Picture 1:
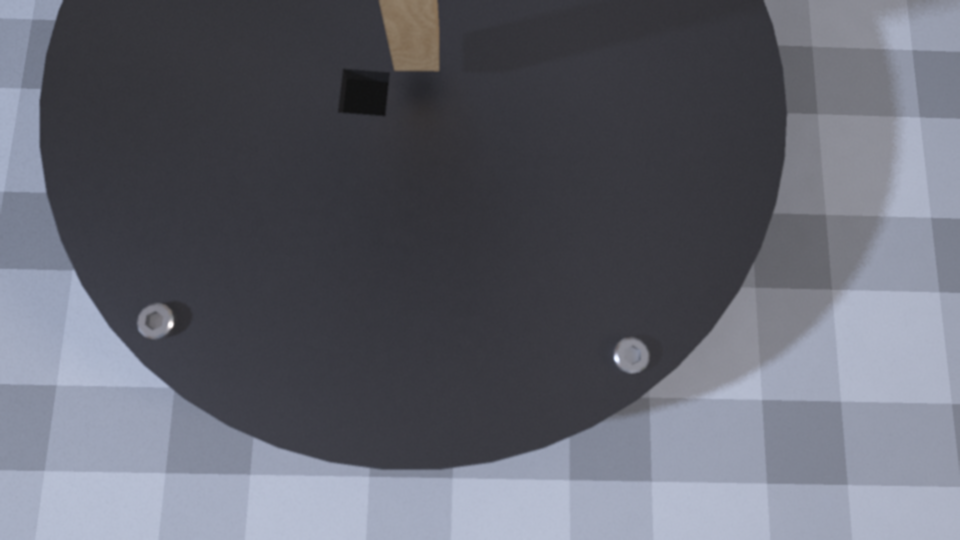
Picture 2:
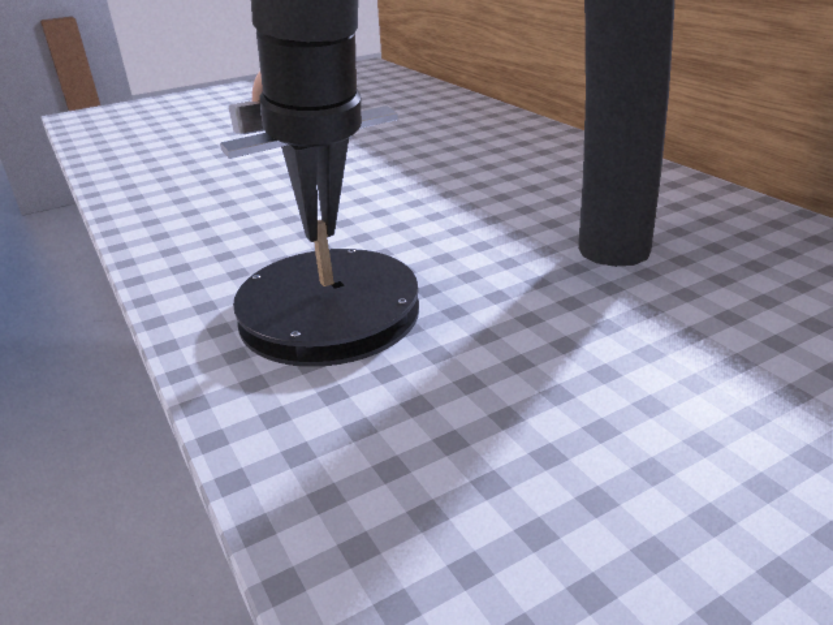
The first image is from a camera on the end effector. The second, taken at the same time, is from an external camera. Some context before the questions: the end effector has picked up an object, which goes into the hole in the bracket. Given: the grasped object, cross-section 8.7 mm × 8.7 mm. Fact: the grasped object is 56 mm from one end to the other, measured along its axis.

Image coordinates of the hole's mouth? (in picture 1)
(364, 92)
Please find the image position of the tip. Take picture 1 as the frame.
(416, 50)
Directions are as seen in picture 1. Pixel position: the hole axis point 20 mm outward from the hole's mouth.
(346, 40)
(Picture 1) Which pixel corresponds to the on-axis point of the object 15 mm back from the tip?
(411, 6)
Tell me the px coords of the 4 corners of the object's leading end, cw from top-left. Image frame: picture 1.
(395, 29), (438, 29), (439, 70), (394, 70)
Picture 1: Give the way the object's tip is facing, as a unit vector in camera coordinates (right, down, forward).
[-0.03, 0.16, 0.99]
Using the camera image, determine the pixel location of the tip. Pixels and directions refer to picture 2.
(327, 283)
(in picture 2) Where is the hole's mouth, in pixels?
(337, 284)
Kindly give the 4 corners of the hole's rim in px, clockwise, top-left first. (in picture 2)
(330, 284), (340, 280), (345, 285), (334, 288)
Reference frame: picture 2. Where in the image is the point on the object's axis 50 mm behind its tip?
(319, 228)
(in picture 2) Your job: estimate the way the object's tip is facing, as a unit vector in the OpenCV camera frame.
[0.06, 0.86, 0.51]
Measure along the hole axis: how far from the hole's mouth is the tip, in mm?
7.8 mm
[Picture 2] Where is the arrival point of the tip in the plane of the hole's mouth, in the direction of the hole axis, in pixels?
(328, 291)
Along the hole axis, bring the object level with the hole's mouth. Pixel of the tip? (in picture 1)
(419, 69)
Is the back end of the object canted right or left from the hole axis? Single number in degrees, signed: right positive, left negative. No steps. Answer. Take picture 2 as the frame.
-1
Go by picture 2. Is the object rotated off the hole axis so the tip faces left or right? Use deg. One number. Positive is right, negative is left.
+1
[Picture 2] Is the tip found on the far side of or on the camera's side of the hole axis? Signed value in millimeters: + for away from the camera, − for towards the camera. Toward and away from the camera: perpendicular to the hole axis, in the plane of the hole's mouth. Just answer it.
-9.2
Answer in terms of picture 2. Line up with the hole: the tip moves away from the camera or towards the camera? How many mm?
Away, 9.2 mm
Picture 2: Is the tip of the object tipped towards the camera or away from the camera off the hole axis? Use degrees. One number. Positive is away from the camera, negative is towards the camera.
-1
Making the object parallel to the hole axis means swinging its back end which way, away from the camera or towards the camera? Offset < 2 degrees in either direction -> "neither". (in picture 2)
neither
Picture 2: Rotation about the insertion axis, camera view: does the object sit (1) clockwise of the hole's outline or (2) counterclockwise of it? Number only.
2
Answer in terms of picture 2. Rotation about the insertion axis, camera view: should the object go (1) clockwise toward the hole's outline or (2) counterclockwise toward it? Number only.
1
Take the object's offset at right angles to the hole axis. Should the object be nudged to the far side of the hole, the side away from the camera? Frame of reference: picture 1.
No
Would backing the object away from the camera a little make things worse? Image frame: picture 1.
Yes
